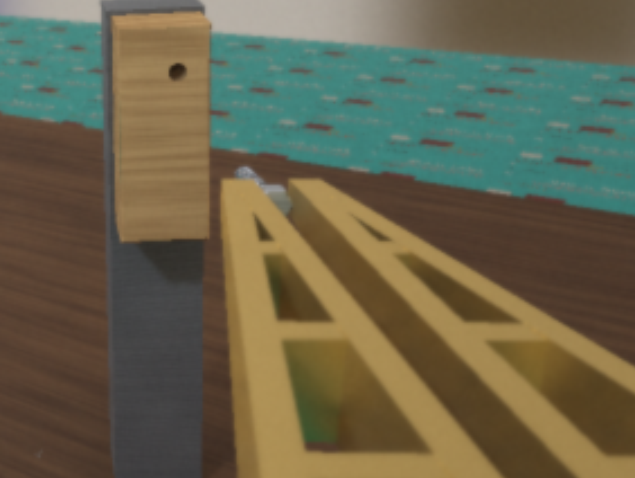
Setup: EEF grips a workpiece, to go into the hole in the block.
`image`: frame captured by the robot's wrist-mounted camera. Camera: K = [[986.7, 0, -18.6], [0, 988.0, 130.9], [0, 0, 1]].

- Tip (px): (243, 175)
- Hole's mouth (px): (177, 72)
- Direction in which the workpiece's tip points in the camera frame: [0.02, -0.19, 0.98]
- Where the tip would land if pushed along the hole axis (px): (176, 71)
